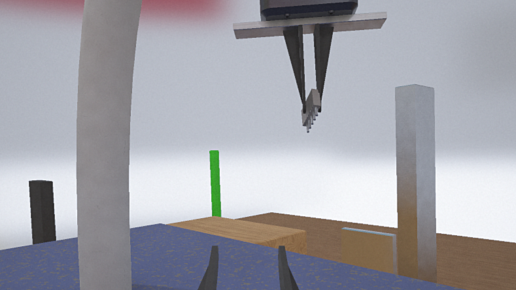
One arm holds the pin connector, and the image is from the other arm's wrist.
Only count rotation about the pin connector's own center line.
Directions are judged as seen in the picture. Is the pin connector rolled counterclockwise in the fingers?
No
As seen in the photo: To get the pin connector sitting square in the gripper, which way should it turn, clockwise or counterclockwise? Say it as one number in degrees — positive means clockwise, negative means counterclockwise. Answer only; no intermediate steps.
-18
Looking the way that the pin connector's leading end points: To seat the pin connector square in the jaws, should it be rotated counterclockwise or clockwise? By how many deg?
Clockwise, 18°
